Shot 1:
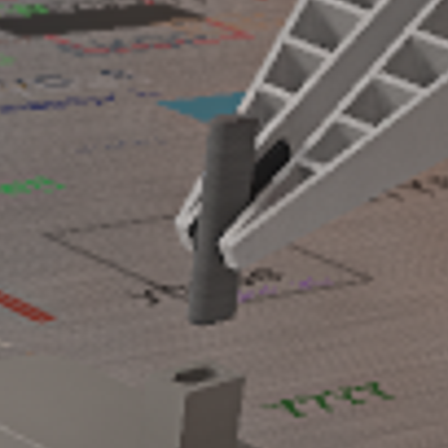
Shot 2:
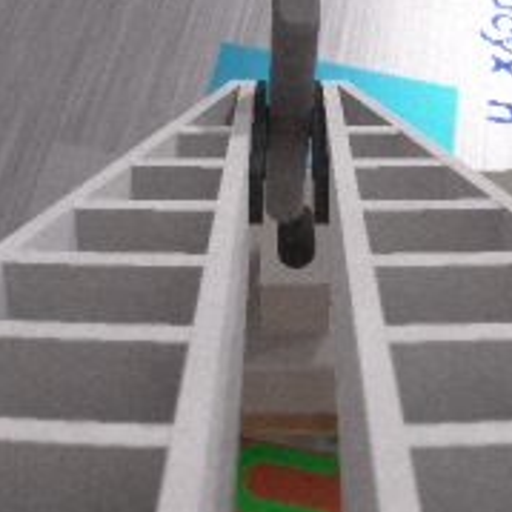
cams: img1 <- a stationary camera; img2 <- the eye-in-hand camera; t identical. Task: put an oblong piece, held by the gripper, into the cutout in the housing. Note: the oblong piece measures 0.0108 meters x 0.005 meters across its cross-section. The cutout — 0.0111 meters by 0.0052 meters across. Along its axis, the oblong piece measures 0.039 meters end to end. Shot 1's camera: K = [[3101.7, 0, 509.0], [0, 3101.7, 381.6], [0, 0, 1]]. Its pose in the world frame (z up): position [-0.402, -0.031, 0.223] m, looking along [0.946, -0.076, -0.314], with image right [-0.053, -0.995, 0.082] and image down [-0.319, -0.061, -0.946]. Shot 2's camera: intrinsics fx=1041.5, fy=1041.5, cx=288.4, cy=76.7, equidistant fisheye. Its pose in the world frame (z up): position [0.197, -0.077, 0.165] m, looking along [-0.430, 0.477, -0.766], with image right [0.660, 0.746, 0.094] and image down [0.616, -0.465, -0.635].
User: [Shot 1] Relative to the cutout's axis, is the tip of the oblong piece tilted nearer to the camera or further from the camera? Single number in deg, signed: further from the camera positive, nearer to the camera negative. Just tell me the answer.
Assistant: -3
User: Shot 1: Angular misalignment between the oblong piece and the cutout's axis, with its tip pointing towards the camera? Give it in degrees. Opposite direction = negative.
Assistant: 3
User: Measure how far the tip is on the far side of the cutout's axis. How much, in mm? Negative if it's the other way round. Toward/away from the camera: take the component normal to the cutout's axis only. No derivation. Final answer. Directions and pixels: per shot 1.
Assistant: -1.0
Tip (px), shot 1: (210, 320)
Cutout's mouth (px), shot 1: (196, 375)
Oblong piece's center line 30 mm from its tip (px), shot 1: (228, 164)
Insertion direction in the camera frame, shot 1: [-0.15, 0.92, 0.37]
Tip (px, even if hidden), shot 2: (284, 190)
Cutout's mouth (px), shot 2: (295, 234)
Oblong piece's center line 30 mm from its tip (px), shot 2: (293, 46)
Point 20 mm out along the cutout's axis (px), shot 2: (296, 153)
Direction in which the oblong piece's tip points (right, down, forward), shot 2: [-0.04, 0.62, 0.79]
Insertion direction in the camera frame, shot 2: [0.00, 0.64, 0.77]
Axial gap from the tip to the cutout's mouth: 11.6 mm
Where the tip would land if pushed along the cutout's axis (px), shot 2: (284, 234)
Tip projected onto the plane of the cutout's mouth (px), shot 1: (203, 377)
